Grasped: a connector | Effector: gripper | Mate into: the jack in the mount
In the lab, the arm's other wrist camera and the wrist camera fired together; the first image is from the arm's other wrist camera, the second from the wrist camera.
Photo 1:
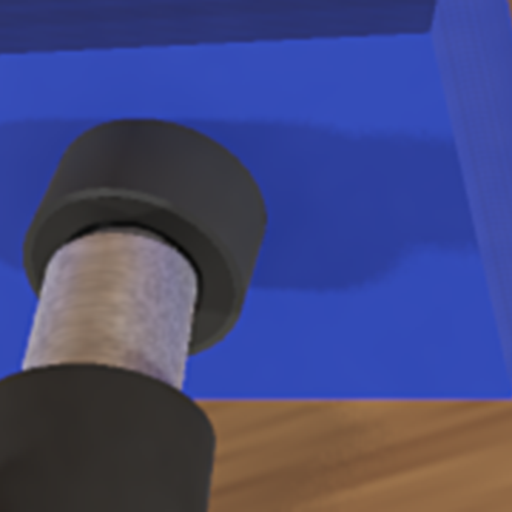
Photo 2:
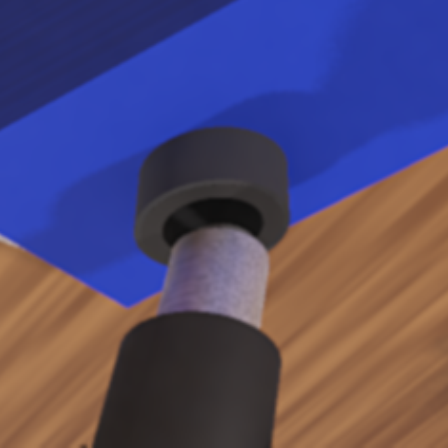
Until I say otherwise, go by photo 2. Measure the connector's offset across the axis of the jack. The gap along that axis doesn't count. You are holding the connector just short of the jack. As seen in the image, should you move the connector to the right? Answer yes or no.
No
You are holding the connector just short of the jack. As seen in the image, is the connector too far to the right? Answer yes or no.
Yes
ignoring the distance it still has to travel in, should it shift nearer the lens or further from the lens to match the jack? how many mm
nearer the lens, 2.7 mm
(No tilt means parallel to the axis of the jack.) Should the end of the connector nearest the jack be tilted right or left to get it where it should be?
left
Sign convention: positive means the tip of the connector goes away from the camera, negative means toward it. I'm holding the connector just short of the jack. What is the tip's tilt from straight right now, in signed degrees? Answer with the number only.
3
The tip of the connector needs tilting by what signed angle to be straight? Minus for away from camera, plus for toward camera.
+3°
